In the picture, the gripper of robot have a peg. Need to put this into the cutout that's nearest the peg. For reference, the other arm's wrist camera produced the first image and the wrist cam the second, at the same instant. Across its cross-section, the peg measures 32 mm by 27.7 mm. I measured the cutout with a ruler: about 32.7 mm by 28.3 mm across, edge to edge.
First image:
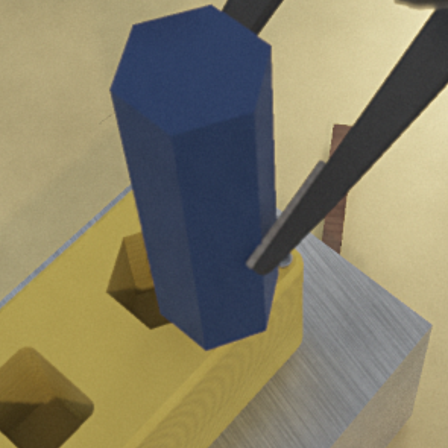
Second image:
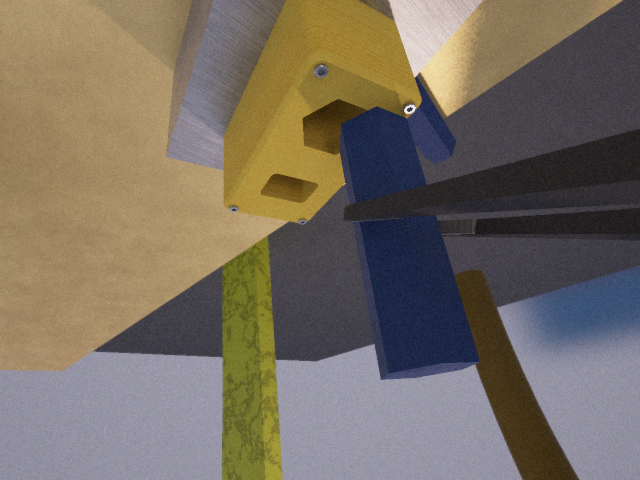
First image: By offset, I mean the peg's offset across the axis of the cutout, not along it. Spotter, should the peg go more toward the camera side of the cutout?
No
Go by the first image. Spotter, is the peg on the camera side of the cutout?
Yes
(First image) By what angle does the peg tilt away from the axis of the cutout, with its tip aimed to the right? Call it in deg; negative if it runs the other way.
0
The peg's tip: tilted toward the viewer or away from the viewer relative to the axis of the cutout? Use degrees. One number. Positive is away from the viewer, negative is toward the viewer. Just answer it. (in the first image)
0
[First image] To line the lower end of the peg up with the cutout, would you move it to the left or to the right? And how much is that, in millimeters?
12.8 mm left
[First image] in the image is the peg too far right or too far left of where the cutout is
too far right
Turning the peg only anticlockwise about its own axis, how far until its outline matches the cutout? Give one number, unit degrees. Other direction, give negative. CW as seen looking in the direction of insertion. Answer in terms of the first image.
0
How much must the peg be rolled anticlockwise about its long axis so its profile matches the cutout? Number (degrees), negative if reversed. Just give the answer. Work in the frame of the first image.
0
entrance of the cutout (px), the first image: (166, 272)
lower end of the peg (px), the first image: (220, 294)
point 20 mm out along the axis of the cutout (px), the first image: (159, 236)
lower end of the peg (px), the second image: (371, 134)
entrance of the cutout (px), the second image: (336, 129)
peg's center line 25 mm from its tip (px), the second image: (382, 181)
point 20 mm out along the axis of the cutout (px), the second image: (343, 166)
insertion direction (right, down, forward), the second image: [-0.12, -0.88, 0.46]
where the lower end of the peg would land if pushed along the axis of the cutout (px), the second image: (371, 132)
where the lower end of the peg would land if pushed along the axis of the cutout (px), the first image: (220, 295)
